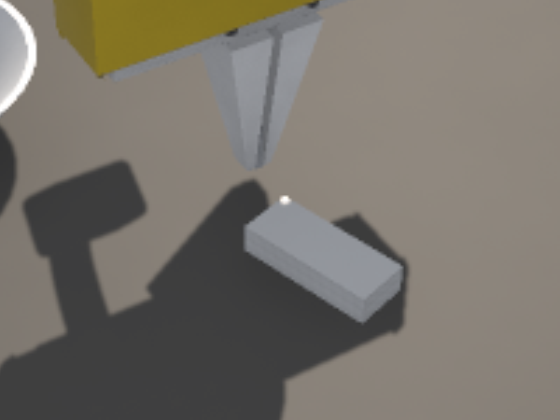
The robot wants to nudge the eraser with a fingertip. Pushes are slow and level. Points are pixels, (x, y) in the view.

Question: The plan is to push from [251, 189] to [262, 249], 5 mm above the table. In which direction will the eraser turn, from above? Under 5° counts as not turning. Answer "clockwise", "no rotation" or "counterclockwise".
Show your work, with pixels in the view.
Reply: In the view, it goes mostly down.
The center of mass is at [322, 257].
The push's line passes left of the center of mass.
Pushing down, left of the center of mass, turns it counterclockwise.
Answer: counterclockwise
